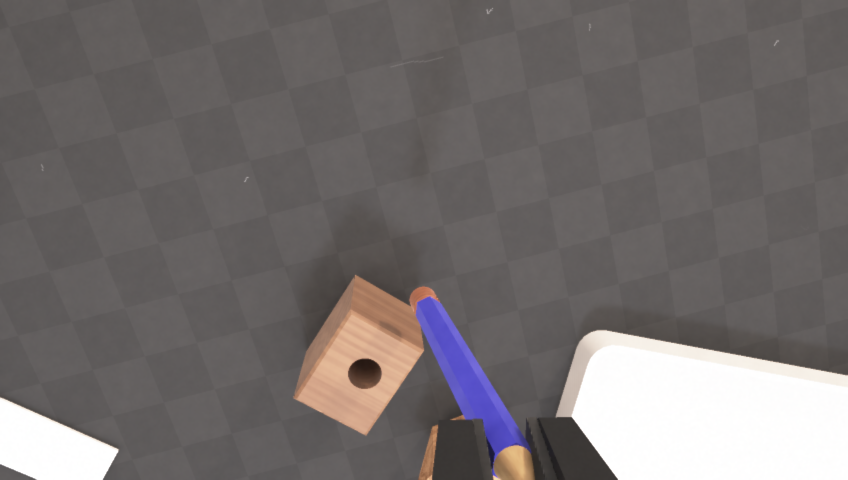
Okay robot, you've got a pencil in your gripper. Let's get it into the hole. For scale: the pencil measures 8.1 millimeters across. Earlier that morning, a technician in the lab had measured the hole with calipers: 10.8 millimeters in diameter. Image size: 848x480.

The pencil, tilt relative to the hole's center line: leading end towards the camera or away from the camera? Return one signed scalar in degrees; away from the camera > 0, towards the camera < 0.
+1
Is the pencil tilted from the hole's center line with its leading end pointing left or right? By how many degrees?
7° left
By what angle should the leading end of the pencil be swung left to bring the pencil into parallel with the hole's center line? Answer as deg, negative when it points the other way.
-7
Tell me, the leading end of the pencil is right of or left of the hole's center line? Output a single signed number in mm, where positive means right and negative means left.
+18.6
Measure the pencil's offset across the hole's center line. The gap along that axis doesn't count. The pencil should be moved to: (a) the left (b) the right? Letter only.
a
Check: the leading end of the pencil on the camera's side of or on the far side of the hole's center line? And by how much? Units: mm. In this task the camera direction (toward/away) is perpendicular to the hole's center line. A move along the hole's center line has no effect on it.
25.9 mm to the camera's side
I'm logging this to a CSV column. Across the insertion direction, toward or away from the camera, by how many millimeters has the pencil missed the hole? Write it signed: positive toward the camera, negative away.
25.9
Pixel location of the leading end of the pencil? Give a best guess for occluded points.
(422, 298)
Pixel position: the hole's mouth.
(364, 373)
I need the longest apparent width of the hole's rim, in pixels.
34
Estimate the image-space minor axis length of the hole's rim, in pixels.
31
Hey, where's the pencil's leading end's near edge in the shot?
(421, 288)
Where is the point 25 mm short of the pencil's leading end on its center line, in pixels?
(439, 329)
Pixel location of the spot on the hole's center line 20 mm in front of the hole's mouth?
(362, 407)
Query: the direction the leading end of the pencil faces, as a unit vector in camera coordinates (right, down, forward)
[-0.20, -0.23, 0.95]
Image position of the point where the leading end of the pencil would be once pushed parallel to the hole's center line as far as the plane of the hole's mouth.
(421, 294)
